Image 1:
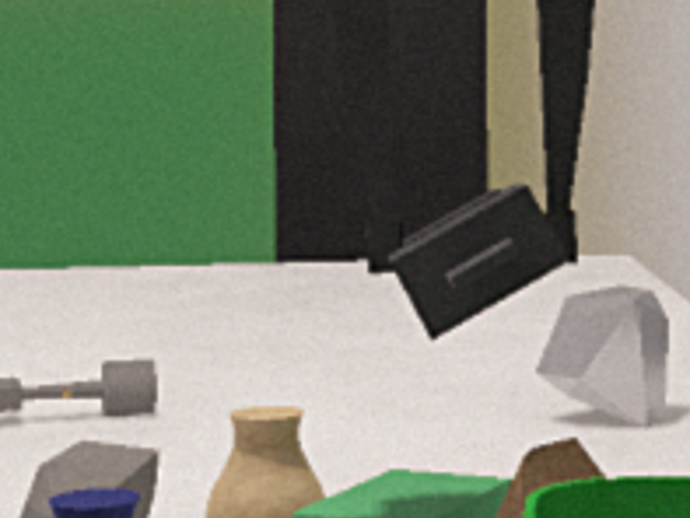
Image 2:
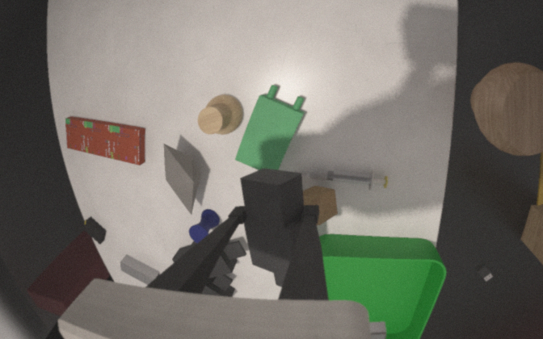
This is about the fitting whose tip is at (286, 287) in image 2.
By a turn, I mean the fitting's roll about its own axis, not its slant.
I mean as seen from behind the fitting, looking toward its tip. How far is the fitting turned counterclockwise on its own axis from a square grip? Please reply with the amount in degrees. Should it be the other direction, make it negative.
-27

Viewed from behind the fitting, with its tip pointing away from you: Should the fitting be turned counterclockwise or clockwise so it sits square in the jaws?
counterclockwise
